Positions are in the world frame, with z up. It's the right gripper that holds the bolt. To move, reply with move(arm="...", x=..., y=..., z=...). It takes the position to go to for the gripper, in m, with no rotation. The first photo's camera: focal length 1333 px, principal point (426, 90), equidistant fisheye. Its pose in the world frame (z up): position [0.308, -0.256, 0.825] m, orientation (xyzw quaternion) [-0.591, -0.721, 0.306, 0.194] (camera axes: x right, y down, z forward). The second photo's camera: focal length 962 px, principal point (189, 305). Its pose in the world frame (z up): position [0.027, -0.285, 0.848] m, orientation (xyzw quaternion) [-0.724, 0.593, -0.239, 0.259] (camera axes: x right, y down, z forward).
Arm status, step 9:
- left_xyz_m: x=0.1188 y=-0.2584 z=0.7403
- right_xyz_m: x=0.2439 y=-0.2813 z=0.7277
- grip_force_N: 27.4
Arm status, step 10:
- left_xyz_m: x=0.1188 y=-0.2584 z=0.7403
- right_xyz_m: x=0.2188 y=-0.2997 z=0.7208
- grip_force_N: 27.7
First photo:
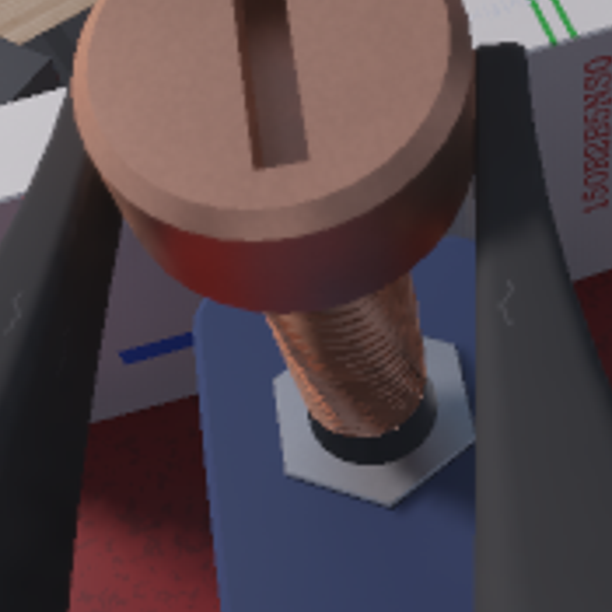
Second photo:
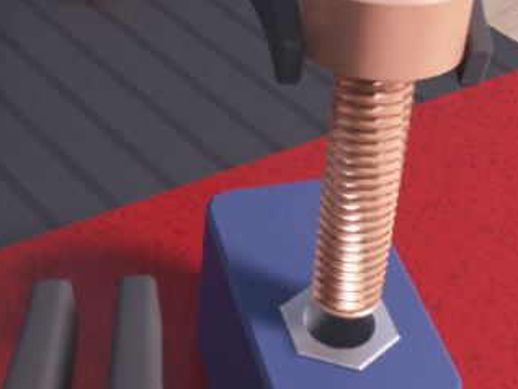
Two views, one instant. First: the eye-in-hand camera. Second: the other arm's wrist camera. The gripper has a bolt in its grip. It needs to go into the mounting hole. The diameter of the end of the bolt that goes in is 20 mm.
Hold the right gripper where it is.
move(arm="right", x=0.2188, y=-0.2997, z=0.7208)
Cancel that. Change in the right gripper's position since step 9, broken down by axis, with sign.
x=-0.0251 y=-0.0184 z=-0.0069
